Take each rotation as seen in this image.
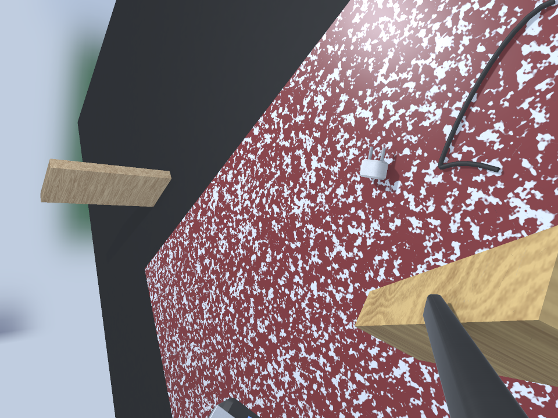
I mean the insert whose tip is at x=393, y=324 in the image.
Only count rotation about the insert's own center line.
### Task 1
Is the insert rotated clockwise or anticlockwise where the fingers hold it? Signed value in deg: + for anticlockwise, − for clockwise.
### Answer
-27
